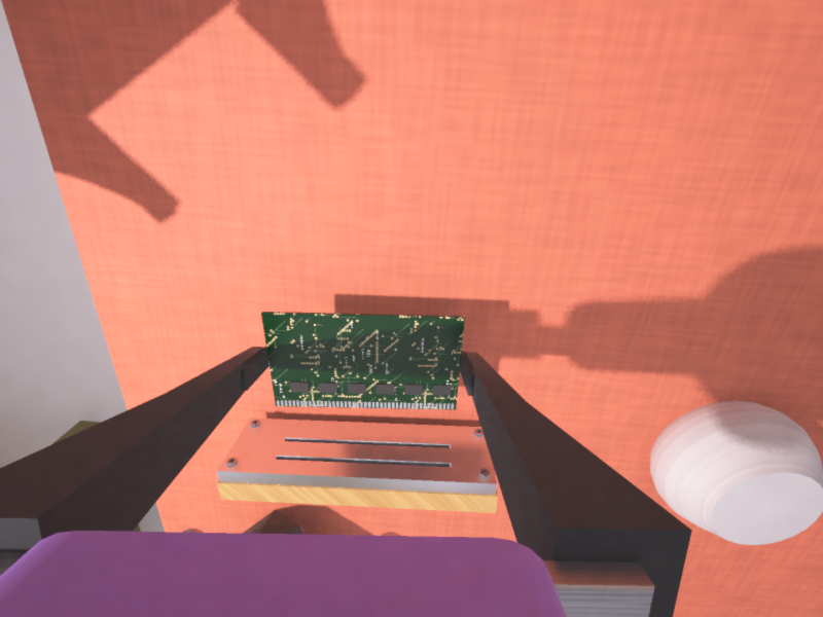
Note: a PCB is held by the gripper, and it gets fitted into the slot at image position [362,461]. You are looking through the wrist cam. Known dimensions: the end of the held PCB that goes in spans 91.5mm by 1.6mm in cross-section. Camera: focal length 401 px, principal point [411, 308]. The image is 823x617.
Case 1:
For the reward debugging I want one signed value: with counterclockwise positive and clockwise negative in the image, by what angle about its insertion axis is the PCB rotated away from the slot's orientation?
3.5°

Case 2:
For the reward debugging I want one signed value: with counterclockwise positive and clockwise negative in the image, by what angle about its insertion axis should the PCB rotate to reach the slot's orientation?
-3.5°

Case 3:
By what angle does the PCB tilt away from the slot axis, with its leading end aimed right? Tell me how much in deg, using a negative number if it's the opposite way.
-1.3

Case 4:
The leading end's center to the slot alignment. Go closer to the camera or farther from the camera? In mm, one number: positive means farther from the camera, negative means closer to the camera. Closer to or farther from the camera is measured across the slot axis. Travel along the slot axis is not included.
-7

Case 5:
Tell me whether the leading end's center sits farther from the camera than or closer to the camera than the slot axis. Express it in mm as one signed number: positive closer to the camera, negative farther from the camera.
-7

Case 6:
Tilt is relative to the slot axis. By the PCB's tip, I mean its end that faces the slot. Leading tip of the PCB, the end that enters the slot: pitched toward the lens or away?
Away

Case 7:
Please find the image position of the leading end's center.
[366, 407]

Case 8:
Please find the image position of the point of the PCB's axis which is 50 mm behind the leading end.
[363, 320]

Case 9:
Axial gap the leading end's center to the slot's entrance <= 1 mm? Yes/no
no

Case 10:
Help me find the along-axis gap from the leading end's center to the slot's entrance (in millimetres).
29 mm

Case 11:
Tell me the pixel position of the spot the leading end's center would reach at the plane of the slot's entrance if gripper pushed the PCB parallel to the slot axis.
[368, 450]

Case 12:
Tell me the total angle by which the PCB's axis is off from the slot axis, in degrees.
2.2°
